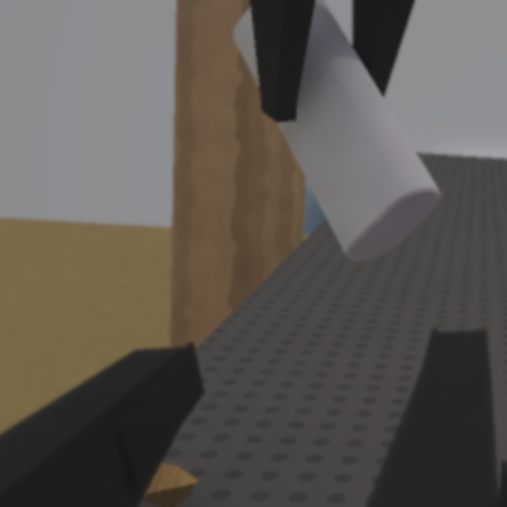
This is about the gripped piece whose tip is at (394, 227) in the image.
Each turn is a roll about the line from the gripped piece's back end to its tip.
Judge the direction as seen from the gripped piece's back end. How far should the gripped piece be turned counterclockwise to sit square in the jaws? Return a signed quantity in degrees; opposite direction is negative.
-19
